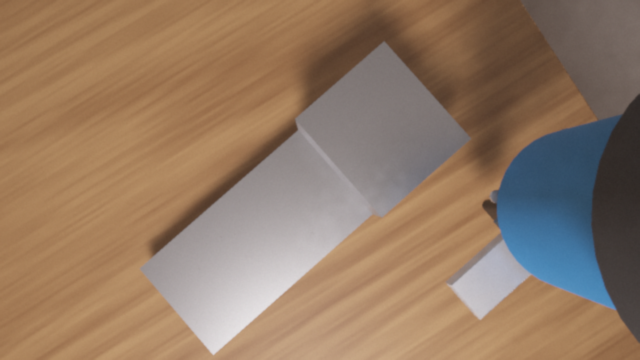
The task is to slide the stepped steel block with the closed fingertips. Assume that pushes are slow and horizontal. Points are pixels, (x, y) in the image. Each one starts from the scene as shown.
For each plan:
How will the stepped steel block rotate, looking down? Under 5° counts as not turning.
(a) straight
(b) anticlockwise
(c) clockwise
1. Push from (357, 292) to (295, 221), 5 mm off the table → c
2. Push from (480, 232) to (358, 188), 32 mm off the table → a
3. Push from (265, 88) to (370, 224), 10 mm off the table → c
